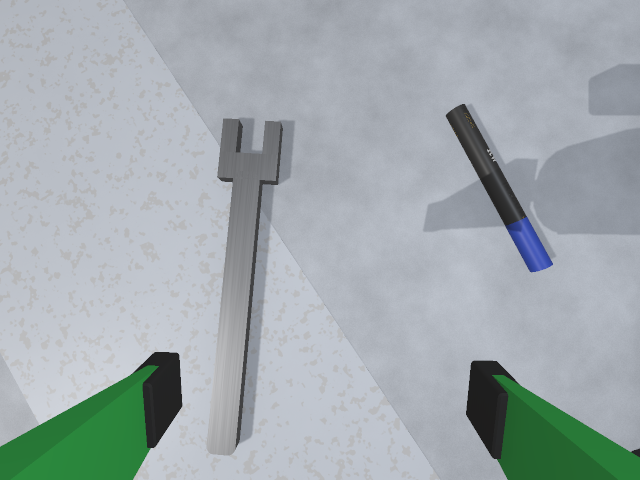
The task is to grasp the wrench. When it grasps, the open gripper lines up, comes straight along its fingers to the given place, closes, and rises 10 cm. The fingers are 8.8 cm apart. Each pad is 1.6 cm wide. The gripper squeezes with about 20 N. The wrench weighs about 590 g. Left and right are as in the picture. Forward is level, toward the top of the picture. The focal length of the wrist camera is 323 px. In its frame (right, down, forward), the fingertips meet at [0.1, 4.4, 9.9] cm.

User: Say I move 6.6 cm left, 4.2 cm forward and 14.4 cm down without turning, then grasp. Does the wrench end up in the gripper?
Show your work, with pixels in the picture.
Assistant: Open fingertips: [182, 260] and [296, 263]
Their height above the table: 1.1 cm
Way in: clear.
The fingers overlap it by 0.3 cm from their tips.
Width at the pads: 2.1 cm
Once gripped, the pads press on it about 5° from head-on.
Weight: about 590 g
Center of mass: [240, 263]
The pads can hold that.
Answer: Yes.

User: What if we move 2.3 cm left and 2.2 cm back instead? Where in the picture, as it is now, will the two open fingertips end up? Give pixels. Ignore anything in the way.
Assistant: [103, 453] and [393, 462]

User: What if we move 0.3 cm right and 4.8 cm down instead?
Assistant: [234, 345] and [428, 350]
